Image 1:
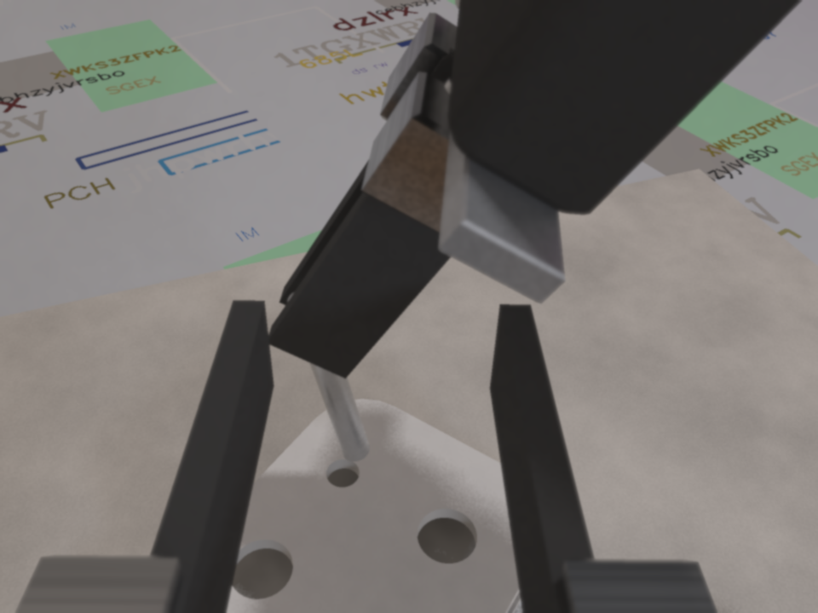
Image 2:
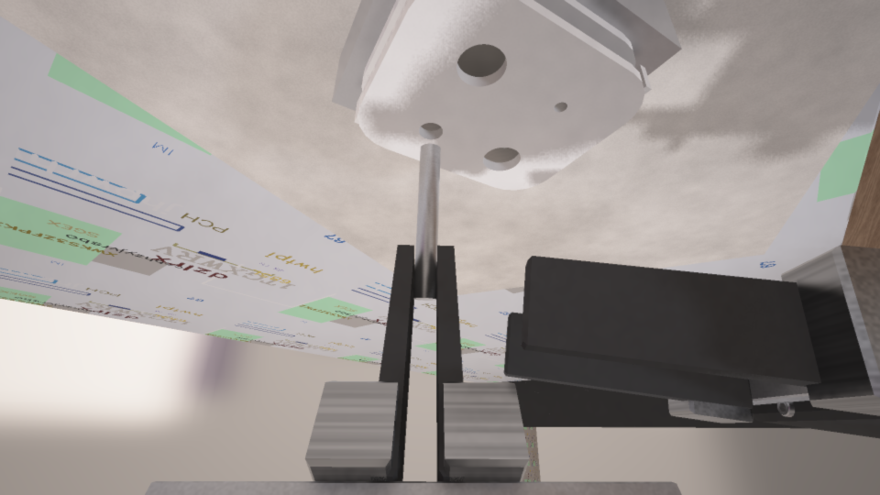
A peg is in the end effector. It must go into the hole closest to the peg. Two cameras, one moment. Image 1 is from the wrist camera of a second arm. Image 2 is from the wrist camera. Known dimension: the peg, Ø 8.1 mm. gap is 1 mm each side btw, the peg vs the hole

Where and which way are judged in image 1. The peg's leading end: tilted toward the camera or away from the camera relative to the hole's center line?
toward
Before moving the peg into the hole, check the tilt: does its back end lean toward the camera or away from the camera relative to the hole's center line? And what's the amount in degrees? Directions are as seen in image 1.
3° away
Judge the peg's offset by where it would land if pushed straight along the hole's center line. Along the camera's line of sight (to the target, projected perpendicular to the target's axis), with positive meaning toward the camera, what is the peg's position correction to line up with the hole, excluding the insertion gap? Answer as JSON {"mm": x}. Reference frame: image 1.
{"mm": -1}
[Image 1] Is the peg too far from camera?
No
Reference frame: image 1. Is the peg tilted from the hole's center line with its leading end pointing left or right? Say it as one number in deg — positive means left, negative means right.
-11
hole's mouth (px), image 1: (342, 473)
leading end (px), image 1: (356, 450)
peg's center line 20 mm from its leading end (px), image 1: (340, 405)
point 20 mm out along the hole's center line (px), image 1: (340, 432)
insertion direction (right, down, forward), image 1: [-0.03, 0.73, 0.68]
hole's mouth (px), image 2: (430, 131)
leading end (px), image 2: (430, 148)
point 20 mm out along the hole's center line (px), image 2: (429, 170)
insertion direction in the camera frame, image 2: [0.01, -0.90, 0.43]
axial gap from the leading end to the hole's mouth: 13 mm
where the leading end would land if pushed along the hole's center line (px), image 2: (431, 124)
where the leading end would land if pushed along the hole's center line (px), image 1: (356, 474)
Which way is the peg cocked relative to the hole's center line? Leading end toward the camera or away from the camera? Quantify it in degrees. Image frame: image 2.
11° toward
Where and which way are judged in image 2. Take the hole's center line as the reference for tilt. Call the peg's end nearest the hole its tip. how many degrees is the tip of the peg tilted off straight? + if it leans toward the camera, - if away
+11°
